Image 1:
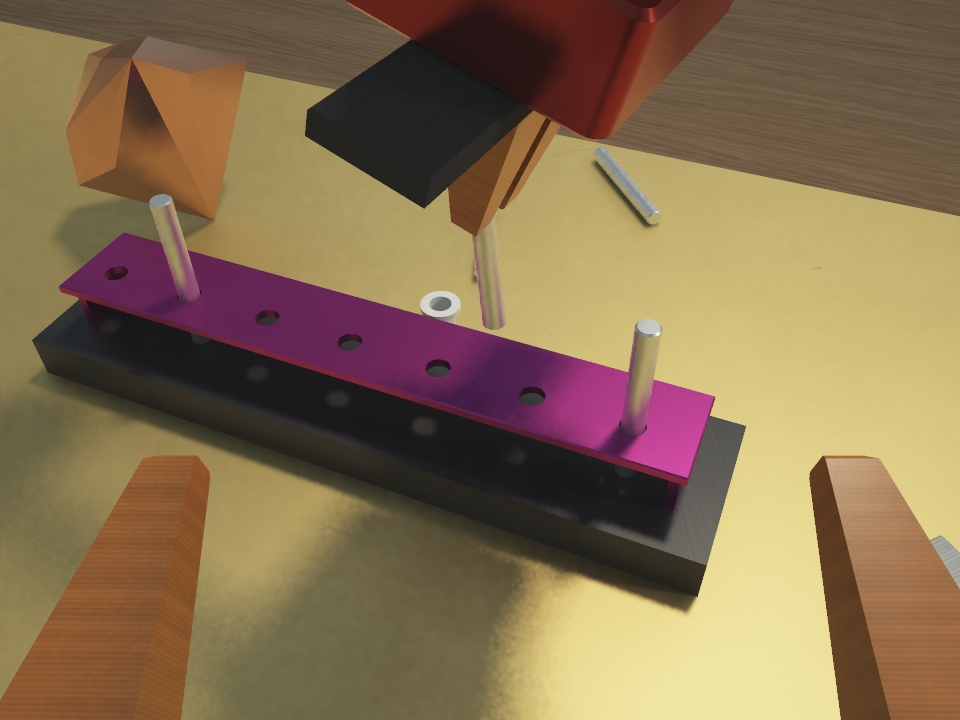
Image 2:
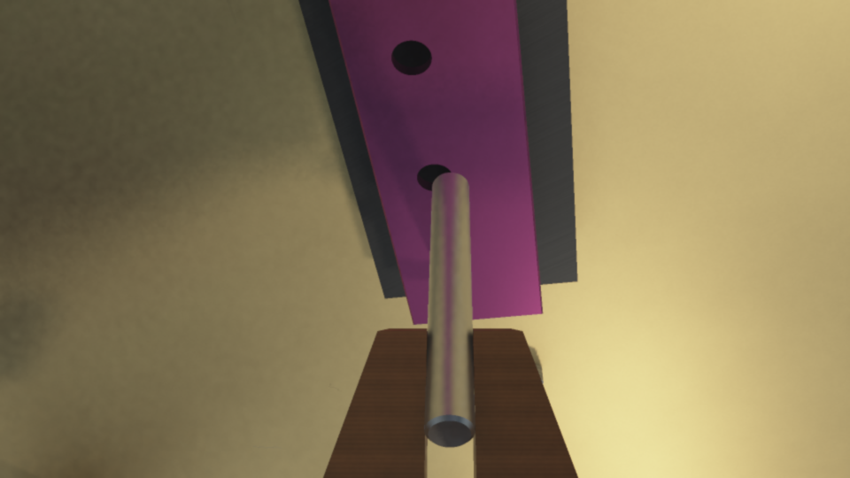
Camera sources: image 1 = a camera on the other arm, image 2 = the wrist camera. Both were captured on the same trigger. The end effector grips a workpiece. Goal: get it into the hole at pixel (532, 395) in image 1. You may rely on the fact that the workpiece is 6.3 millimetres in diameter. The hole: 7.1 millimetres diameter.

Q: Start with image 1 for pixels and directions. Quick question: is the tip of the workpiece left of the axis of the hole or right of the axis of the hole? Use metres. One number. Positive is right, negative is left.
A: -0.010
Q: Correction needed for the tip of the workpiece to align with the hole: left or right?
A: right
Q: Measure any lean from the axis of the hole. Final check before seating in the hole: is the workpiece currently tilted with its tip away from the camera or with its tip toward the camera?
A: It is tilted with its tip 2.4° toward the camera.
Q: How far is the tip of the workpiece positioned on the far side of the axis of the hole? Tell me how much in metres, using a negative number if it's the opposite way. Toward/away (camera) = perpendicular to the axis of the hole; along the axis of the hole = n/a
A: 0.009
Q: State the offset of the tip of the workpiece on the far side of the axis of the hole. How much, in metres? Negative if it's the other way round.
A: 0.009
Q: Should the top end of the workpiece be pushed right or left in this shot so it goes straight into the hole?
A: Right.
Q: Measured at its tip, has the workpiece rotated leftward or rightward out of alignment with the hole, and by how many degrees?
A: Rightward, 5.0°
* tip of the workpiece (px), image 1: (494, 323)
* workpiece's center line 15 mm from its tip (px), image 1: (489, 277)
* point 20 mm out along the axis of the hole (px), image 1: (534, 340)
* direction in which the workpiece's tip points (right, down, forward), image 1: [0.10, 0.75, 0.66]
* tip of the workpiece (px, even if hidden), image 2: (450, 186)
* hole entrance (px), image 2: (434, 177)
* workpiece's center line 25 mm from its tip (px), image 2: (450, 284)
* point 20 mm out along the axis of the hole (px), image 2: (433, 250)
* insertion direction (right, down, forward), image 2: [0.02, -0.71, 0.71]
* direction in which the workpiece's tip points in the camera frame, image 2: [0.03, -0.64, 0.77]
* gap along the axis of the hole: 0.018 m
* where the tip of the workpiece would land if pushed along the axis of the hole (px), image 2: (450, 123)
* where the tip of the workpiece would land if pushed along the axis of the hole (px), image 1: (494, 371)
